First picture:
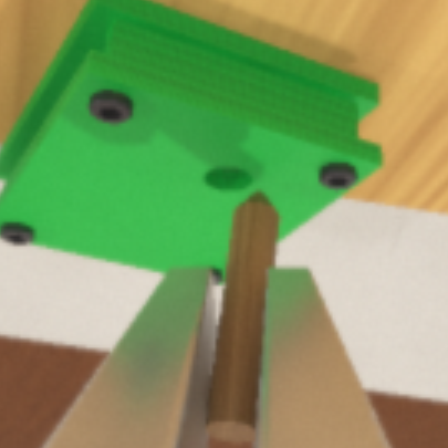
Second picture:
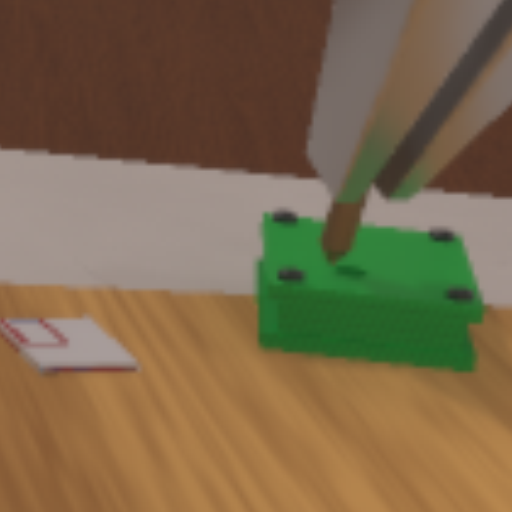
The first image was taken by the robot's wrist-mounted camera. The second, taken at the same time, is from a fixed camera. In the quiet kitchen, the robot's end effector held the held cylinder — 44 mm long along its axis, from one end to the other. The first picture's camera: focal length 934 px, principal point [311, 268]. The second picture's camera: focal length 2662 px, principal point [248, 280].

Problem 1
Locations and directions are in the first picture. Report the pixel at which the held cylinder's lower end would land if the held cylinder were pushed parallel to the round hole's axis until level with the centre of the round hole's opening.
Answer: [259, 182]
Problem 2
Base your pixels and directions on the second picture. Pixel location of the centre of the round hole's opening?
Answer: [350, 271]
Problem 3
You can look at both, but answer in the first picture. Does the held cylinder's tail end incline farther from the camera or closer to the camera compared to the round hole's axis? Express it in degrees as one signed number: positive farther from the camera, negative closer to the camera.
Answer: -8
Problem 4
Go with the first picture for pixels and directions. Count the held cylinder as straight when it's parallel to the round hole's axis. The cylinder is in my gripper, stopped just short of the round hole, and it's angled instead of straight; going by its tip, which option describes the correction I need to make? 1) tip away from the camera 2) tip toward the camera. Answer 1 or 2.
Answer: 2
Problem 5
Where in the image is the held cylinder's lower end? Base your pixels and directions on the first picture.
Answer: [259, 193]
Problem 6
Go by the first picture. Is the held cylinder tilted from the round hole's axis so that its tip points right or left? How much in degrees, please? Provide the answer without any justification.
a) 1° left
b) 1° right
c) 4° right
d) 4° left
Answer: c
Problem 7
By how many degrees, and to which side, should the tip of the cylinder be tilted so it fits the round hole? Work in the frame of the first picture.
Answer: 4° to the left
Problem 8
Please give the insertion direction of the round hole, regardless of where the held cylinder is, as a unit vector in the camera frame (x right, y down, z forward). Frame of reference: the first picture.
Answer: [0.00, -0.92, 0.40]
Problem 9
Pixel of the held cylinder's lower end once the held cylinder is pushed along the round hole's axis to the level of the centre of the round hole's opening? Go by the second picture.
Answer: [329, 271]
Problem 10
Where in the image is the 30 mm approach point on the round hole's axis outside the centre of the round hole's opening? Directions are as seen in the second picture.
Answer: [367, 153]
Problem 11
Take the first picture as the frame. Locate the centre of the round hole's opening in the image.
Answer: [228, 179]
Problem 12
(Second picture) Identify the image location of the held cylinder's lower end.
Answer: [330, 262]
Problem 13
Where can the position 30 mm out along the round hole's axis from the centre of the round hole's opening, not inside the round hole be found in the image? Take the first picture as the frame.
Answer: [221, 342]
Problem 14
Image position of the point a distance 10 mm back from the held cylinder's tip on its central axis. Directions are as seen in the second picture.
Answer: [341, 225]
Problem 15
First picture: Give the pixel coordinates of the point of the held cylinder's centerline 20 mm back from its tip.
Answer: [247, 291]
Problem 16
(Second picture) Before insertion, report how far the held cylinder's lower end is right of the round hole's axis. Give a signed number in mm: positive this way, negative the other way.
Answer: -5.0
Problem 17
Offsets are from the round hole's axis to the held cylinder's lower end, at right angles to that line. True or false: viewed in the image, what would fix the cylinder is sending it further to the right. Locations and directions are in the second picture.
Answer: True
